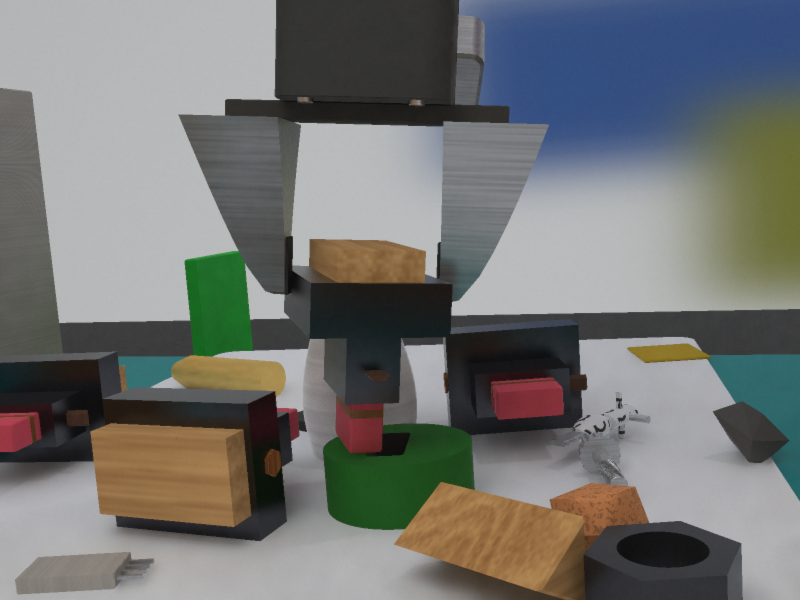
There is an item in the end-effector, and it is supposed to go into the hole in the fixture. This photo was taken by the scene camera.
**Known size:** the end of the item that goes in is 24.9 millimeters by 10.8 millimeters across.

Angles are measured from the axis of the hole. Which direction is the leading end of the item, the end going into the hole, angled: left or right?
left
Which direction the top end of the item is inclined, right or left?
It is inclined to the right.
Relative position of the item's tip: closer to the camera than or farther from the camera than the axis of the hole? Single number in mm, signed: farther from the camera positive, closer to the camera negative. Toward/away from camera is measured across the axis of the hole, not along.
0.6
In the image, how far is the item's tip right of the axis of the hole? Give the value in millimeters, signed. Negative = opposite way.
-10.2
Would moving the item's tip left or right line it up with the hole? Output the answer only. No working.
right
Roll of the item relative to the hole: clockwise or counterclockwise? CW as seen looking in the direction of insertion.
counterclockwise
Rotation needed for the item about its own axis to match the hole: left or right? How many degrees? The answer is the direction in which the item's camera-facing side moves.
left, 21 deg
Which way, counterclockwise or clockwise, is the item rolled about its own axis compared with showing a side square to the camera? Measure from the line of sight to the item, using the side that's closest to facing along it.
counterclockwise
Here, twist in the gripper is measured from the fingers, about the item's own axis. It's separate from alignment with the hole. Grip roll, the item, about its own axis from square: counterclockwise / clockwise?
counterclockwise
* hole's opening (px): (388, 444)
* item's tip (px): (357, 442)
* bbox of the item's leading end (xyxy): [336, 432, 381, 453]
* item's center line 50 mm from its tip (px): (362, 293)
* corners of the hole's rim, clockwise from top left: (375, 433), (411, 432), (403, 455), (364, 456)
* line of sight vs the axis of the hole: 74 deg
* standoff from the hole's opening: 1.2 mm
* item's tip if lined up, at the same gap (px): (388, 440)
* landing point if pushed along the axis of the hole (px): (358, 446)
